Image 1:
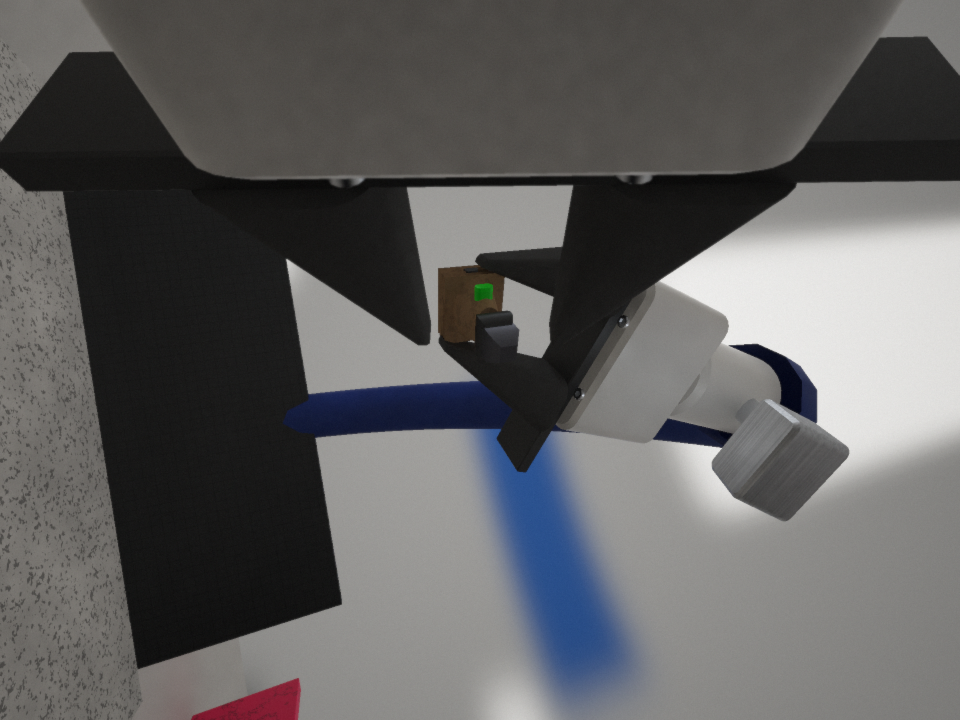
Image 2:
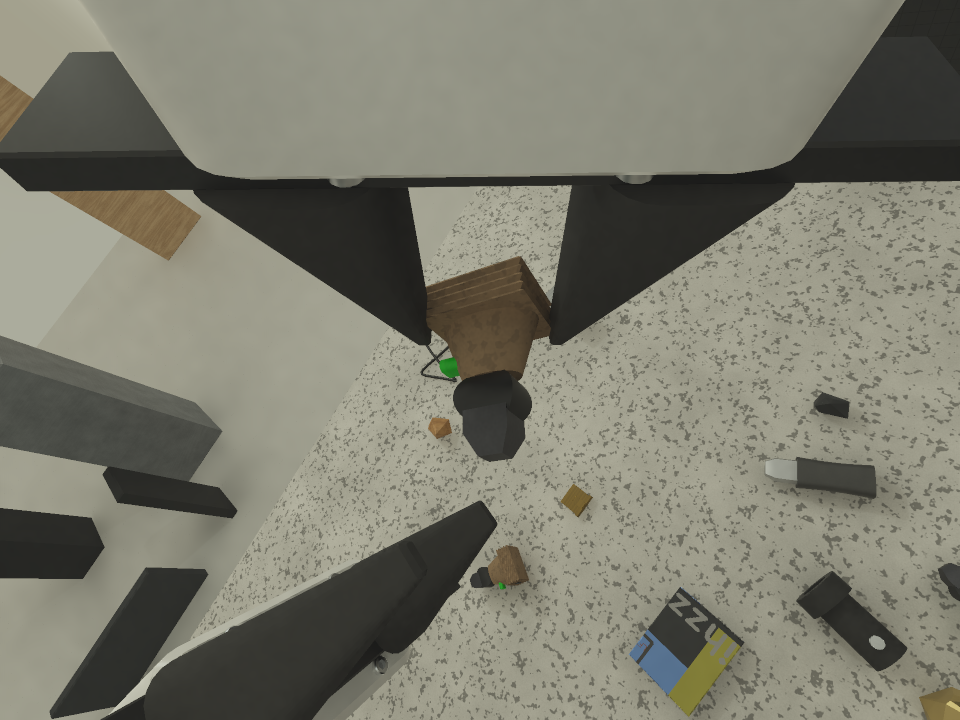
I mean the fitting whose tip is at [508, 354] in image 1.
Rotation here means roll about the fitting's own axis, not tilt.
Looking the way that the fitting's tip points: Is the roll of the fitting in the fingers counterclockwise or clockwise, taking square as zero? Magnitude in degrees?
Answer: 25.0° clockwise
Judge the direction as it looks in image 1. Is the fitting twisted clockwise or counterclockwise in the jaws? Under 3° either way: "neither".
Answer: Counterclockwise
